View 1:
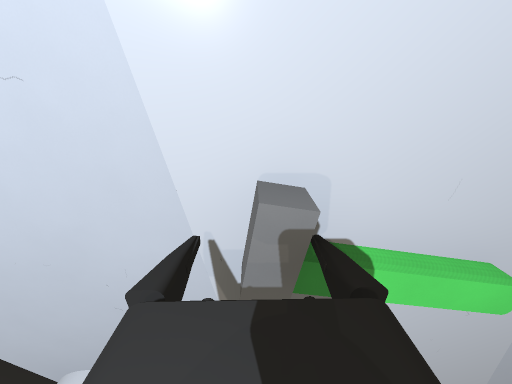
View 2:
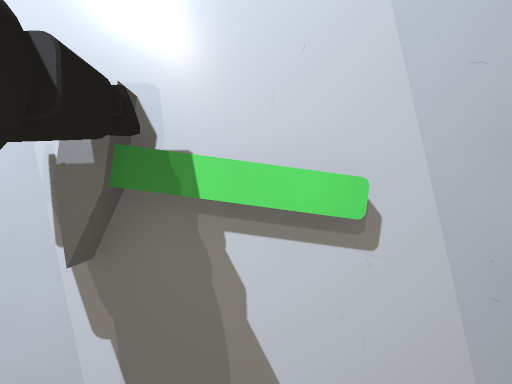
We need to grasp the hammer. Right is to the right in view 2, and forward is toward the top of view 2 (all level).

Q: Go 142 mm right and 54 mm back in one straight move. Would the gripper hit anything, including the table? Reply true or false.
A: true
